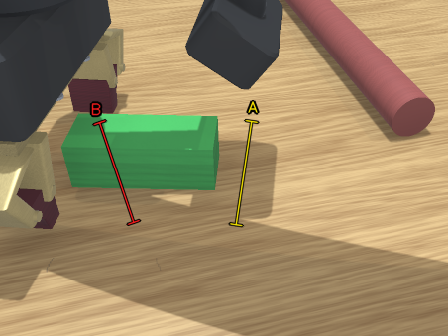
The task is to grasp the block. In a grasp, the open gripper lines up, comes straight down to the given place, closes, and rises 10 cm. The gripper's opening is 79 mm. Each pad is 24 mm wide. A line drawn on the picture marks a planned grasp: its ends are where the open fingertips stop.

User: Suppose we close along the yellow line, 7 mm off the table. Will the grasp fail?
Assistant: Yes.
